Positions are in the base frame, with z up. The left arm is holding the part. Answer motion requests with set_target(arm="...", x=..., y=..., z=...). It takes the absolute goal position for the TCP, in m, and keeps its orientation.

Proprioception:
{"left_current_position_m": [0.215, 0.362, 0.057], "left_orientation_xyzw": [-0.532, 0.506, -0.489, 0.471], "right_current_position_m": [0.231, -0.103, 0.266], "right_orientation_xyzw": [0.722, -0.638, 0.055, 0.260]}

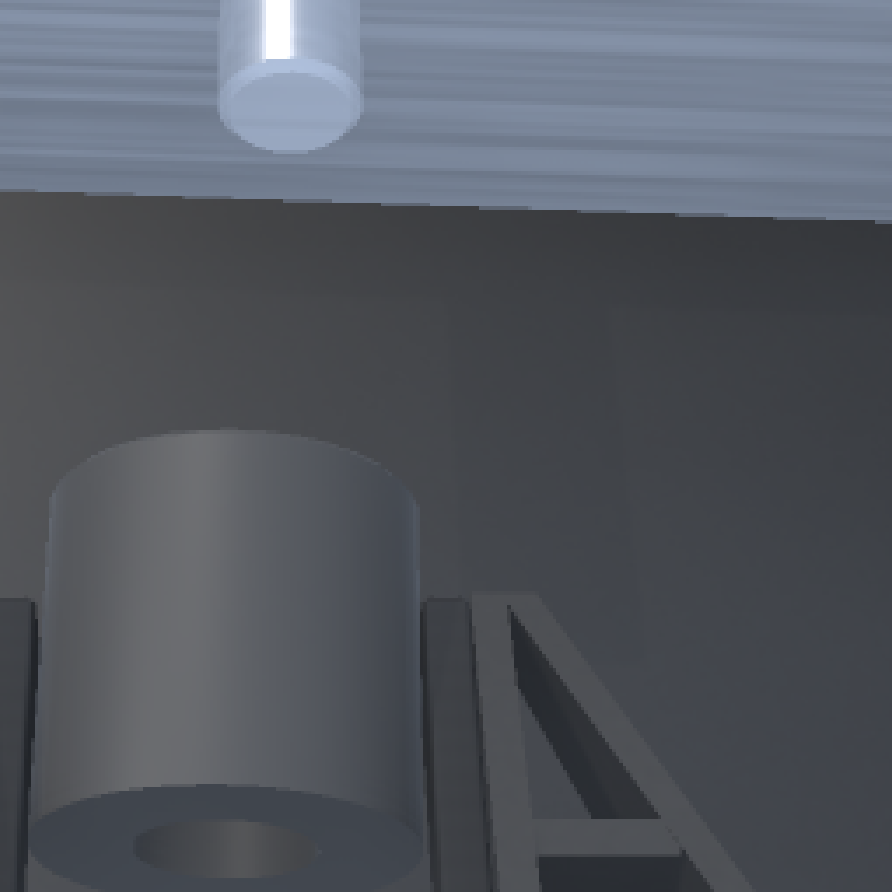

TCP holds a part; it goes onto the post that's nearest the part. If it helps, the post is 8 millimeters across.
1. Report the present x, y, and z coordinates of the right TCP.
[0.231, -0.103, 0.266]
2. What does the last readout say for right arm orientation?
[0.722, -0.638, 0.055, 0.260]
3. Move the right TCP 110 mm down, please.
set_target(arm="right", x=0.231, y=-0.103, z=0.156)
